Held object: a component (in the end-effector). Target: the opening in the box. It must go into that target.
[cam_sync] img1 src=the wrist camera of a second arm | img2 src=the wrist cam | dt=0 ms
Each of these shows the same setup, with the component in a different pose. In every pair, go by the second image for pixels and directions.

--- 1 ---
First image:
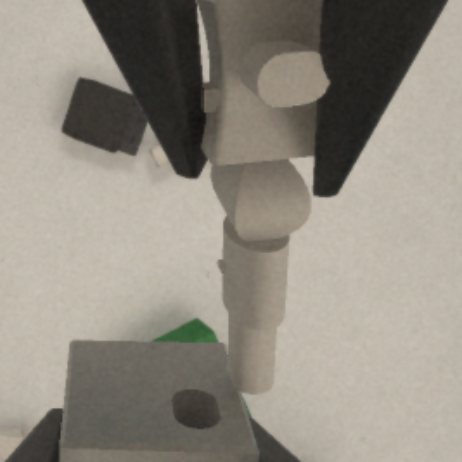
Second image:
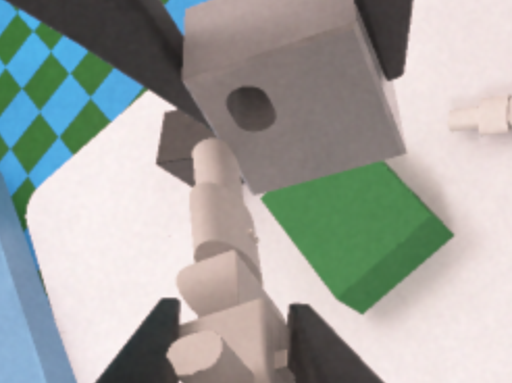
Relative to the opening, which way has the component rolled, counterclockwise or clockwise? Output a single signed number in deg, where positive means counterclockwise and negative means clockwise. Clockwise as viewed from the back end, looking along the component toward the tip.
2

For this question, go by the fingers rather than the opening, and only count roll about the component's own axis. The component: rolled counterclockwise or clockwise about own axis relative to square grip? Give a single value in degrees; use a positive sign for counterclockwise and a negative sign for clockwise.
28

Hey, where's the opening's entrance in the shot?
(251, 109)

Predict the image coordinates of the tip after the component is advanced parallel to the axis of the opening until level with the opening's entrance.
(215, 151)

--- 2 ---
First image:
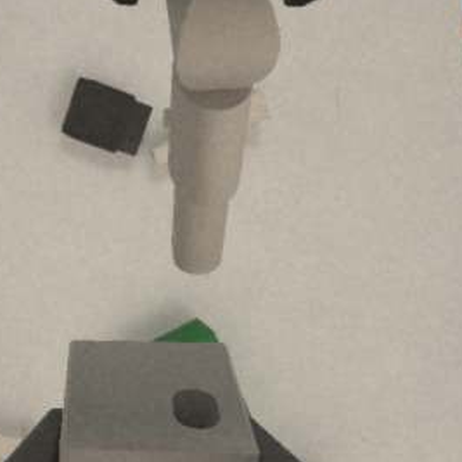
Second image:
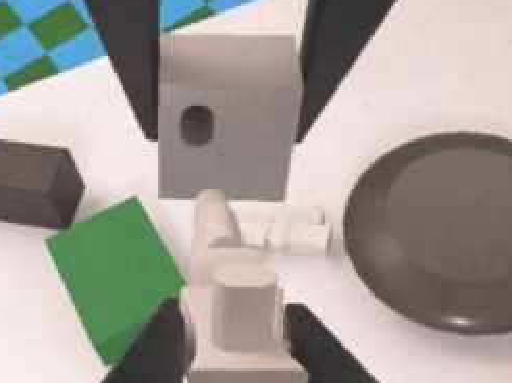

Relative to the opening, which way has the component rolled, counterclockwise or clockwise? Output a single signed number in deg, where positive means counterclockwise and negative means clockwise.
0

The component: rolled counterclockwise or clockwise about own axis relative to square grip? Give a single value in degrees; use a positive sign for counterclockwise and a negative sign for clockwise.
0

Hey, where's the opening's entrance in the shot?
(197, 126)

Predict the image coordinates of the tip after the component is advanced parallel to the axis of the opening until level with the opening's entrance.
(207, 125)
